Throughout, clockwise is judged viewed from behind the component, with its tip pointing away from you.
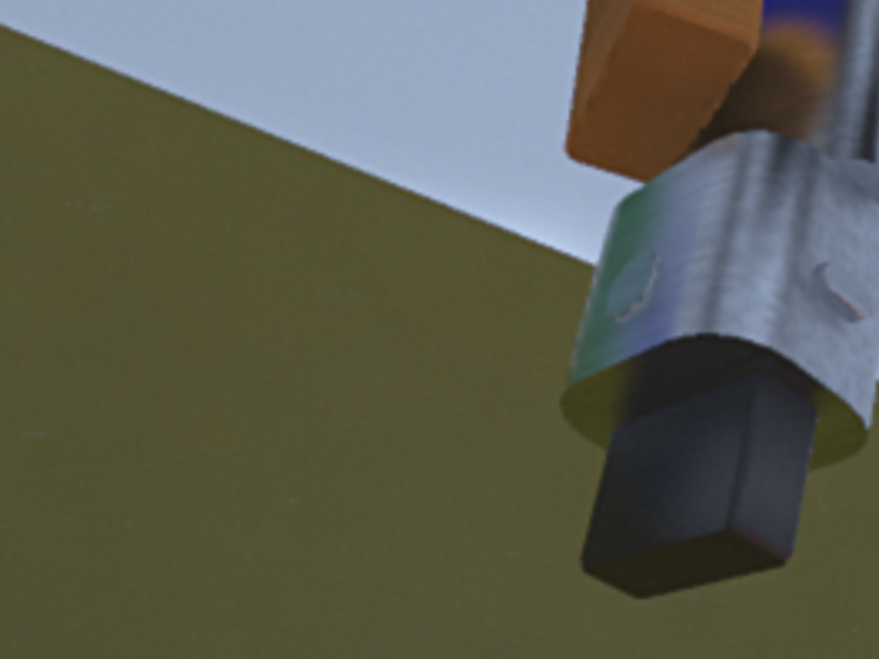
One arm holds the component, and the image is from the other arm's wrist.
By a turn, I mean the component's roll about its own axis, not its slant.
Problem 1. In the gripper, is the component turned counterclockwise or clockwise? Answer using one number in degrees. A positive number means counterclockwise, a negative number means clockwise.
22
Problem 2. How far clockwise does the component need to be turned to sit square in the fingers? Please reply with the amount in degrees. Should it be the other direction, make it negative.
22
